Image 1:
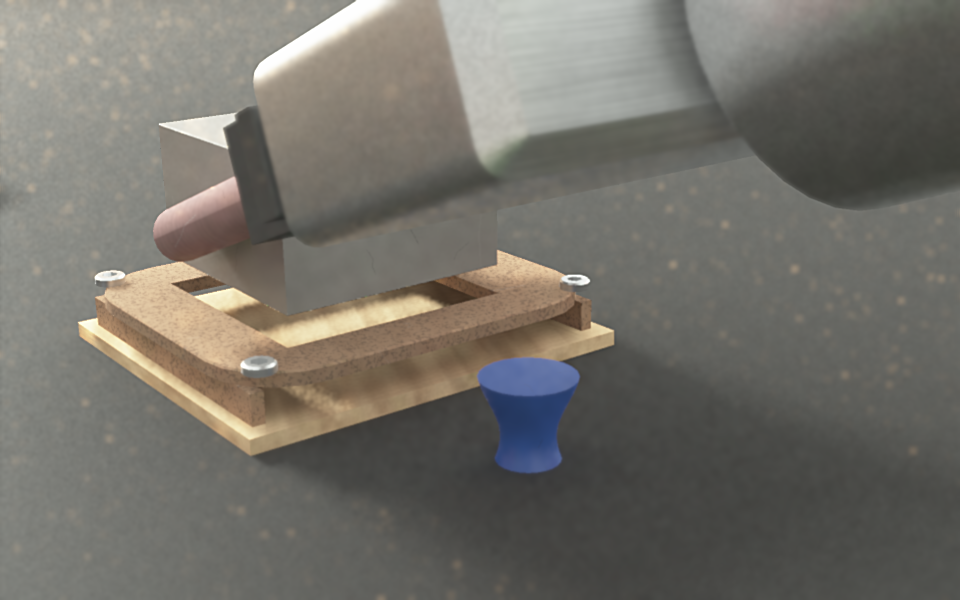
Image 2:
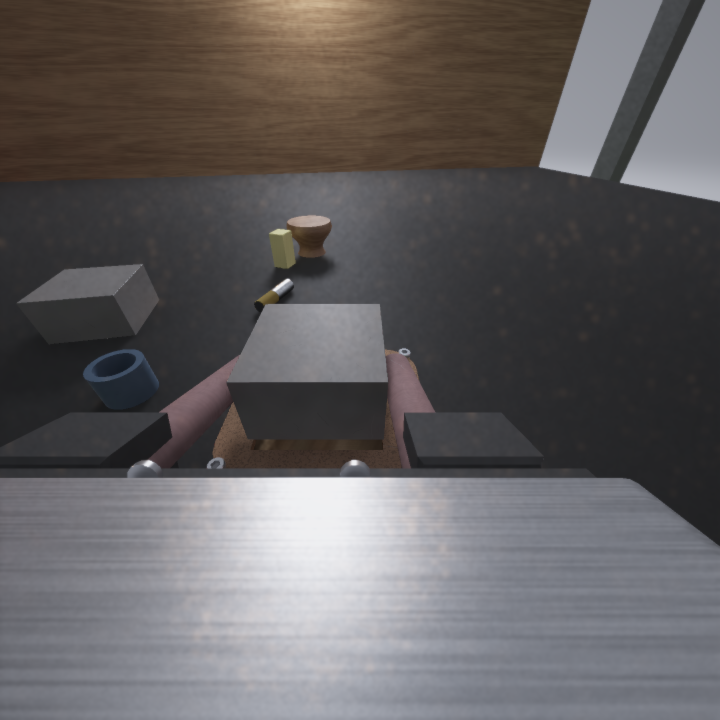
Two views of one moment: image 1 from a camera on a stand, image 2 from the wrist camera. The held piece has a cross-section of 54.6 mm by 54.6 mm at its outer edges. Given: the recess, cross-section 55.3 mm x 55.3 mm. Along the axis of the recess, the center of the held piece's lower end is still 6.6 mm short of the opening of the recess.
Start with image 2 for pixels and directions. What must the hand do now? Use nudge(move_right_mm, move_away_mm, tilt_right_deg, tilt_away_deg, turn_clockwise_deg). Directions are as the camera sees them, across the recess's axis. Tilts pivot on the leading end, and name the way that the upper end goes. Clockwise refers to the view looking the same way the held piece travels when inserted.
nudge(-0.2, 0.1, 0, 0, 0)
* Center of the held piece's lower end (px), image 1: (331, 260)
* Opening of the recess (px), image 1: (331, 288)
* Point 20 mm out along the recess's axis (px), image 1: (327, 204)
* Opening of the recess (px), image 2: (323, 401)
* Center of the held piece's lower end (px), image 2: (322, 391)
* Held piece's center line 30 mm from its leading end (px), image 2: (316, 339)
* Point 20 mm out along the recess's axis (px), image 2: (319, 370)
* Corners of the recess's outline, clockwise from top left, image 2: (278, 364), (377, 364), (383, 450), (250, 450)
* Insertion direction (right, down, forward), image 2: [0.00, 0.78, 0.63]
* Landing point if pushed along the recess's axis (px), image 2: (323, 401)
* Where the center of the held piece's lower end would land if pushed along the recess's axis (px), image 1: (332, 287)
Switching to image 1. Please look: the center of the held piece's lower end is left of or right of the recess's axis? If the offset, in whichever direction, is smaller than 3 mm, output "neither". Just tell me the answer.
neither
